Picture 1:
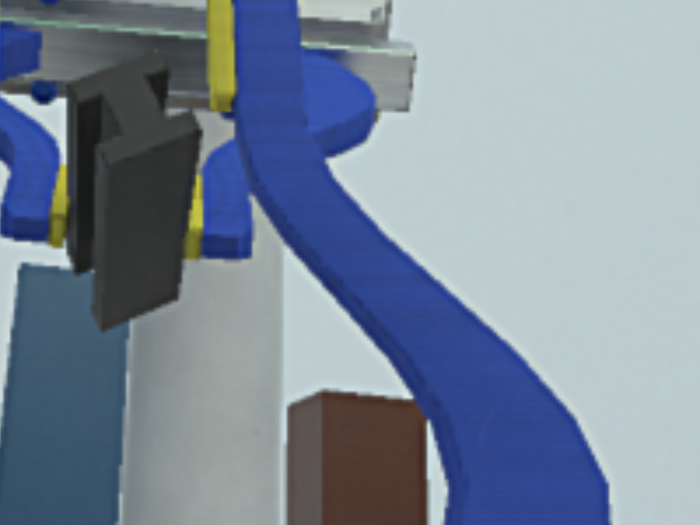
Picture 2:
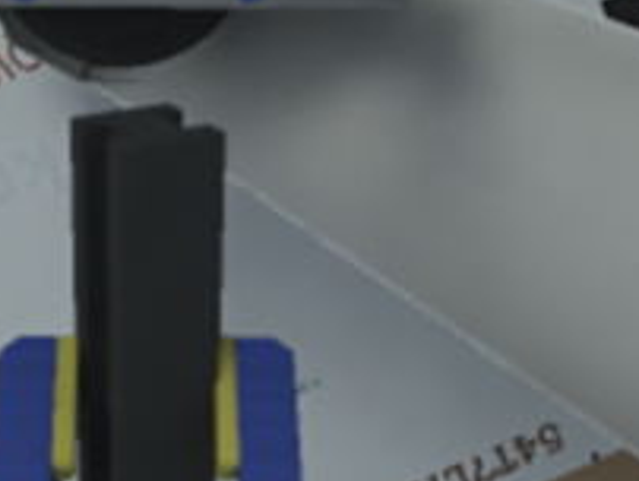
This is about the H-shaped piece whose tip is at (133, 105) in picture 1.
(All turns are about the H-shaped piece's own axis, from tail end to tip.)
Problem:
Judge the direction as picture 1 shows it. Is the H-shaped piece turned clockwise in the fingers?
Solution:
No
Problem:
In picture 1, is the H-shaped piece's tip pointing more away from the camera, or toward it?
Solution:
Toward
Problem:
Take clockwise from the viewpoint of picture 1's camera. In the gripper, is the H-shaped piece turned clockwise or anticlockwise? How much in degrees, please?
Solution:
Anticlockwise, 28.7 degrees
